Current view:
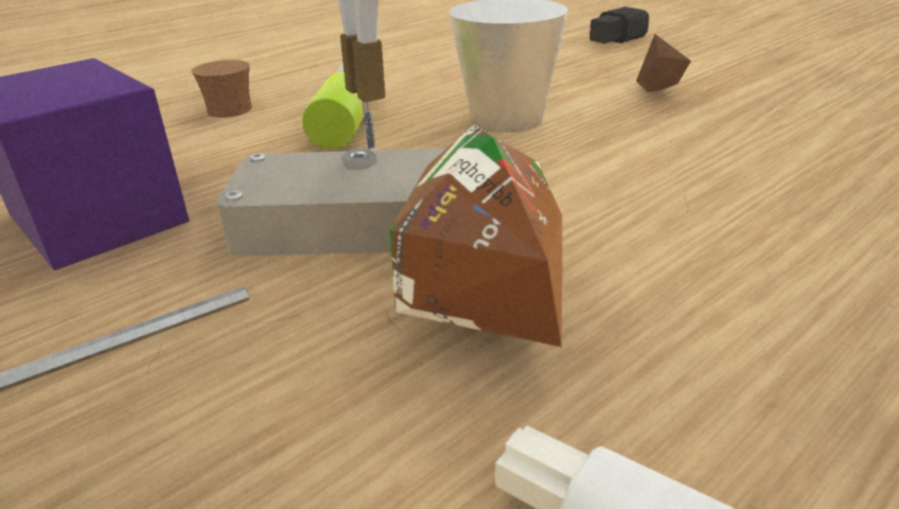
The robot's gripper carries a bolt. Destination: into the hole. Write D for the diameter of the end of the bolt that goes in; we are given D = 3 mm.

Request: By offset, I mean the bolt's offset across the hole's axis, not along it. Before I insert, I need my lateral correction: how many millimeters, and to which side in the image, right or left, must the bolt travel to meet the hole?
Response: 4.7 mm, left
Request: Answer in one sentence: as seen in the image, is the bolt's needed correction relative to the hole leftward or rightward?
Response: Its needed correction is leftward.
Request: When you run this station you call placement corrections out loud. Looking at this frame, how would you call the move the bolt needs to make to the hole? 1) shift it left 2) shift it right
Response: 1
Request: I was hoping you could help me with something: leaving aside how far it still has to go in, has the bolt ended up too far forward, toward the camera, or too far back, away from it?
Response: back
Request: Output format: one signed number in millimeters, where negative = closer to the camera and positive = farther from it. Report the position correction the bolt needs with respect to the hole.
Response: -2.1
